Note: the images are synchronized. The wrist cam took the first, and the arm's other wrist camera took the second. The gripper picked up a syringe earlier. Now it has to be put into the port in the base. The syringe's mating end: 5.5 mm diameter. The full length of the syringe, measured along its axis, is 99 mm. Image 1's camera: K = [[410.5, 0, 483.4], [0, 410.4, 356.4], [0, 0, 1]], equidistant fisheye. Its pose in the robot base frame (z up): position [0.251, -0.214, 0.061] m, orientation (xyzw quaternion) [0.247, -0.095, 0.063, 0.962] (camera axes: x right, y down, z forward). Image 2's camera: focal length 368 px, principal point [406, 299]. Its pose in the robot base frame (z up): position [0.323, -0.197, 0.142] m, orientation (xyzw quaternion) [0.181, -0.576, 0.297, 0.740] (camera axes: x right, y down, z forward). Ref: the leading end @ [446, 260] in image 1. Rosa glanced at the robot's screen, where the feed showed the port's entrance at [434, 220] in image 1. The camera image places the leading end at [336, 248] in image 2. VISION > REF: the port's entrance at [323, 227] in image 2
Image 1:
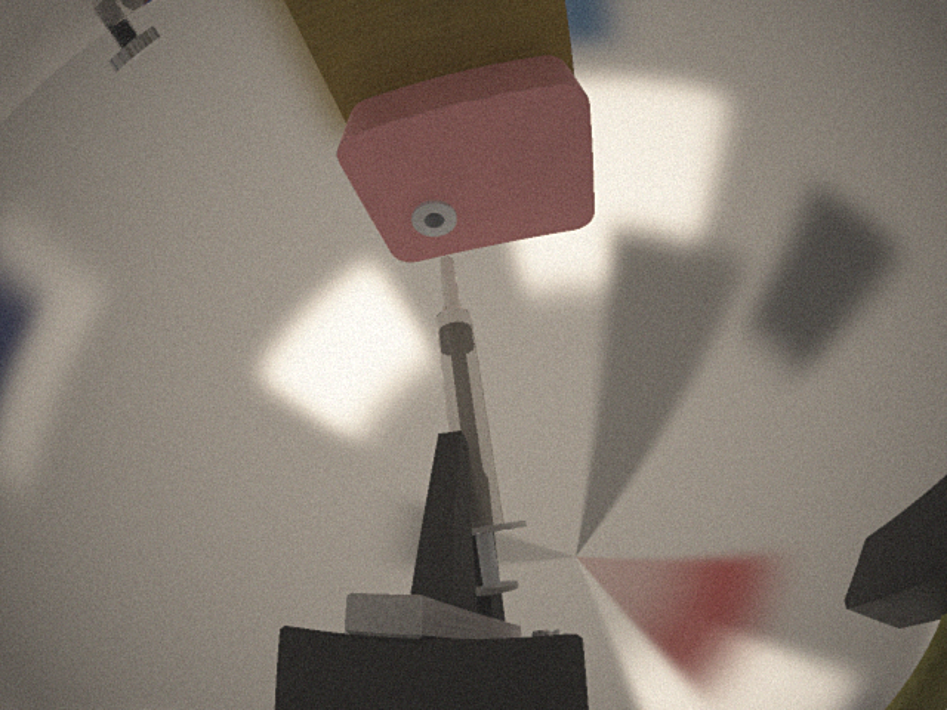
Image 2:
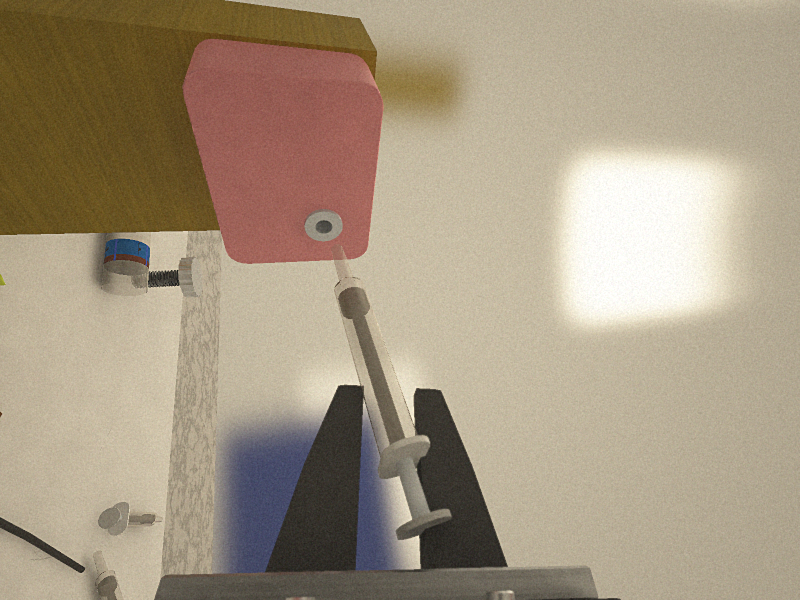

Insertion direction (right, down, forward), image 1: [-0.08, -0.87, 0.49]
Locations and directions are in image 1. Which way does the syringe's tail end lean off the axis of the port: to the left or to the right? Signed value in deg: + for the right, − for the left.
4.4
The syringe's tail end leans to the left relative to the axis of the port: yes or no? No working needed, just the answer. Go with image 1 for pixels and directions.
No
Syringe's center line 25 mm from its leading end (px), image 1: [454, 325]
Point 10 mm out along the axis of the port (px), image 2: [326, 242]
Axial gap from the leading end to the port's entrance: 17.1 mm
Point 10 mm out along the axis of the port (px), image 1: [434, 240]
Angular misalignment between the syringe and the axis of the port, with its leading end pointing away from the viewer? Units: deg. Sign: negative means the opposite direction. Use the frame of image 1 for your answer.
-3.6
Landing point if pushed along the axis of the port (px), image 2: [332, 221]
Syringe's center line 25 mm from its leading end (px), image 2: [351, 293]
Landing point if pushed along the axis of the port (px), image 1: [445, 225]
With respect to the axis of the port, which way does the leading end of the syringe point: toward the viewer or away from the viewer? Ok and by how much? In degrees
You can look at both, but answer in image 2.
Away, 2.6 deg
